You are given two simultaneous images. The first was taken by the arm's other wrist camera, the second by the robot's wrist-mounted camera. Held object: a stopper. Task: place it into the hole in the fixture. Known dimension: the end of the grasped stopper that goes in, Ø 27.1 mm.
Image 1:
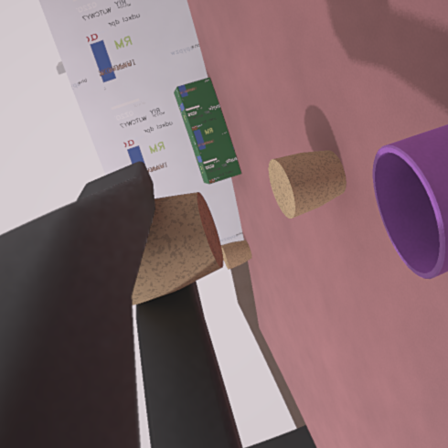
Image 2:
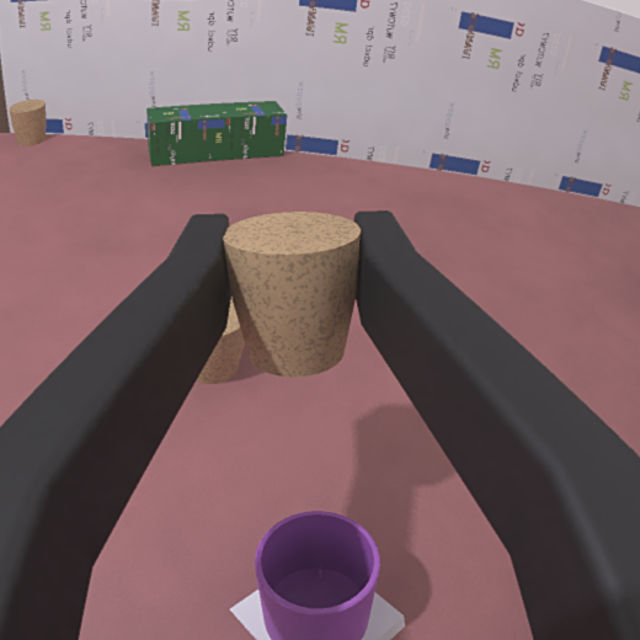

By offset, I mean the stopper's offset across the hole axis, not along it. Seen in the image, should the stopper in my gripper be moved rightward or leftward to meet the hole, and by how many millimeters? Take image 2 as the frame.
Rightward, 5 mm
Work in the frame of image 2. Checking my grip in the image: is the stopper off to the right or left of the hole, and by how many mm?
Left, 5 mm
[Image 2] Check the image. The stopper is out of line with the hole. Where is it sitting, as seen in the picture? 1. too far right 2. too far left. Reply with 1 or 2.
2
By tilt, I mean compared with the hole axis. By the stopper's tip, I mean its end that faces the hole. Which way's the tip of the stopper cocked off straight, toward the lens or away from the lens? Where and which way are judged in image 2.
Toward
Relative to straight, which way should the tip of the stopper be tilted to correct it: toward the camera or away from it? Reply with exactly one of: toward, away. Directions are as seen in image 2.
away
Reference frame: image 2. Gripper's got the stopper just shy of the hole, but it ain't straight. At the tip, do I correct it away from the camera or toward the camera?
Away
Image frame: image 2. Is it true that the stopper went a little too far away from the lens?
Yes
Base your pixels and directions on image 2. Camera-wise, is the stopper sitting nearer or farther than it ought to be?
farther
